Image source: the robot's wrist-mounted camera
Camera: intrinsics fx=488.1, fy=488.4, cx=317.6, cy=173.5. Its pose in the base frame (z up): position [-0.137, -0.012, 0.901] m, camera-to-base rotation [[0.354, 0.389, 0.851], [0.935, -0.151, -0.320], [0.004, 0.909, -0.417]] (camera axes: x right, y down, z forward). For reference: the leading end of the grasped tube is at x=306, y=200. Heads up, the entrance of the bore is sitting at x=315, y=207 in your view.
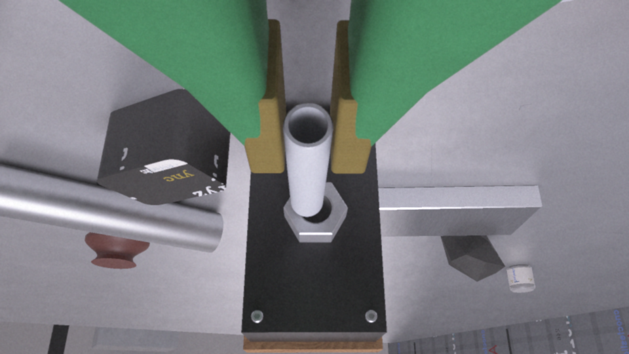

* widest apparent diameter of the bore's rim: 32 px
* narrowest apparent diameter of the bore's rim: 30 px
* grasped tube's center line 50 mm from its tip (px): x=307, y=154
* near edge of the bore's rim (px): x=315, y=222
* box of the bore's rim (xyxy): [299, 192, 331, 222]
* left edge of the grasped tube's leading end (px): x=290, y=200
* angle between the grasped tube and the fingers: 7°
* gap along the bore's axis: 2 mm
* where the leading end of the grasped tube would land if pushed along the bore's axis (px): x=306, y=202
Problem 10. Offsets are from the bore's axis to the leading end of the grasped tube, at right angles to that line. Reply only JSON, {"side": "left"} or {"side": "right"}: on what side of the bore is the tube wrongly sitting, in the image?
{"side": "left"}
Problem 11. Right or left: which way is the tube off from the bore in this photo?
It's off to the left.
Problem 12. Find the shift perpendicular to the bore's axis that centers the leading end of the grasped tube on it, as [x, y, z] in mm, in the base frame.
[1.2, 3.1, 1.8]
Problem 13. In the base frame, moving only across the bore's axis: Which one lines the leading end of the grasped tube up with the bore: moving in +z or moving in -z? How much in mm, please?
+z, 2 mm
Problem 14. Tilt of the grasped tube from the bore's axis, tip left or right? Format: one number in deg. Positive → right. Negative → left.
0
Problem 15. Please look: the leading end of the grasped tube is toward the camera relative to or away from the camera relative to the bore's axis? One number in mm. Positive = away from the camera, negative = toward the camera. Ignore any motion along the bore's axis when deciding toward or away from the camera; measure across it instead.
2
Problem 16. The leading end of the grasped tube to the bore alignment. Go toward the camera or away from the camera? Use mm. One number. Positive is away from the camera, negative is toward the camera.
-2
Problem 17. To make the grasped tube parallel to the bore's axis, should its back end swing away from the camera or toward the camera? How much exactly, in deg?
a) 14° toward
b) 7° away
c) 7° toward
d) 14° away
b
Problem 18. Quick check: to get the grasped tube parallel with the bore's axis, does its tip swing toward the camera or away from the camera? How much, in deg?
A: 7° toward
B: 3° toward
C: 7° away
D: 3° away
A
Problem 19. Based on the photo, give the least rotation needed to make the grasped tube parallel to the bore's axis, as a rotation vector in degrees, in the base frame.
[-2, -6, 0]
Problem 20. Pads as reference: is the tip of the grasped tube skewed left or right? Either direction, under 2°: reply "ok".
ok
